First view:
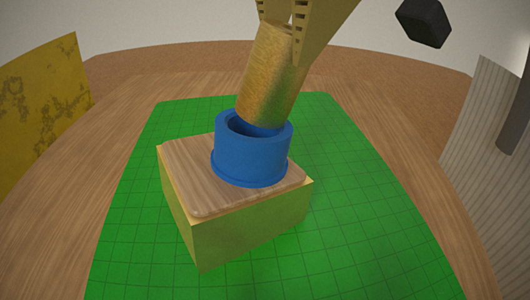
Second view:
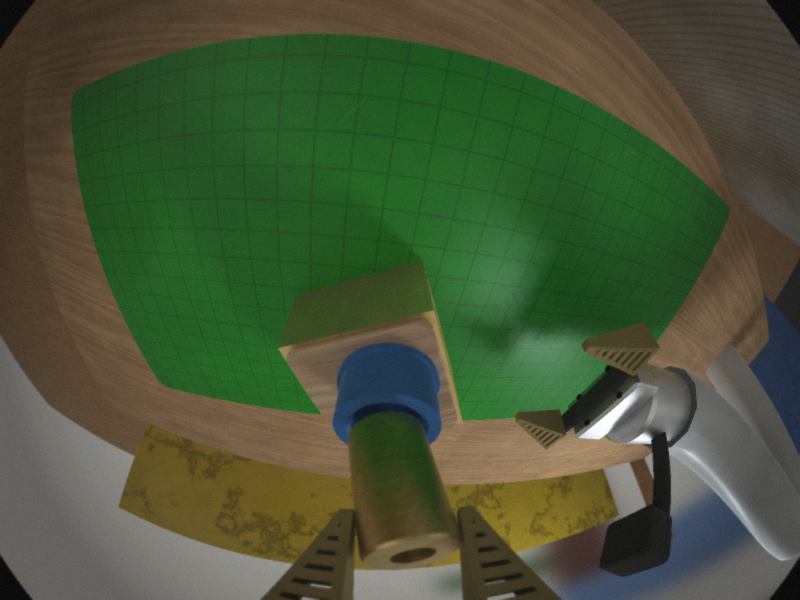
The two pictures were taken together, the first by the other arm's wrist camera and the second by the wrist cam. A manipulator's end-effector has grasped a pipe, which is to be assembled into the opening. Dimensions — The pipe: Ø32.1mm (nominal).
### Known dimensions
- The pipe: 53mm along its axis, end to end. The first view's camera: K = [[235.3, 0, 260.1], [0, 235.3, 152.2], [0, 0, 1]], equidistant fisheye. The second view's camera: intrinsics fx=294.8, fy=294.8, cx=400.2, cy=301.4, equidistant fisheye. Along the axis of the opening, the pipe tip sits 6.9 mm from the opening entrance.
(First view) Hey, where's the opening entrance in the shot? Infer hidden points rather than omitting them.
(254, 122)

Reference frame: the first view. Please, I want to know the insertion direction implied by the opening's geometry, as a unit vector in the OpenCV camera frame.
[-0.13, 0.83, 0.55]

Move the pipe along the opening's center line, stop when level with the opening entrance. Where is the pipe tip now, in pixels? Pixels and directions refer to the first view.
(259, 122)

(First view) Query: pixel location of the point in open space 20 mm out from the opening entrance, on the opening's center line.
(258, 91)

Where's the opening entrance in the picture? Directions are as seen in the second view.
(386, 429)

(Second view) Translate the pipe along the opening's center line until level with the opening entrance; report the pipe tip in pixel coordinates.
(386, 425)

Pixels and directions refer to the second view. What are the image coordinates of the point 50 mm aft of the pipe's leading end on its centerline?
(411, 548)

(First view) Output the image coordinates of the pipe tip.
(260, 112)

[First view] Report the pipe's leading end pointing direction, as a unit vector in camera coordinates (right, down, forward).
[-0.29, 0.72, 0.63]

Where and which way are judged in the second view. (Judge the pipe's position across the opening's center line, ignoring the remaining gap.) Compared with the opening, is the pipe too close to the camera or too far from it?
Too close

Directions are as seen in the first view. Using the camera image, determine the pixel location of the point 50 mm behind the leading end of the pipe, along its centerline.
(290, 33)

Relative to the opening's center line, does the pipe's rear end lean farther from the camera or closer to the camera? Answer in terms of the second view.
closer

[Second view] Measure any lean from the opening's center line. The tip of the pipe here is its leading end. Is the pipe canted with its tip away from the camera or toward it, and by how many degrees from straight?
Tip away from the camera, 7°

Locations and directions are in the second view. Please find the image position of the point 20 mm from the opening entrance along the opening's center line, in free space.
(385, 468)

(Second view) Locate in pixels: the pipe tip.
(386, 438)

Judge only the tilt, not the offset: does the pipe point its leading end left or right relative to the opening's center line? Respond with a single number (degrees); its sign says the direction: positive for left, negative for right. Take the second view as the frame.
+10
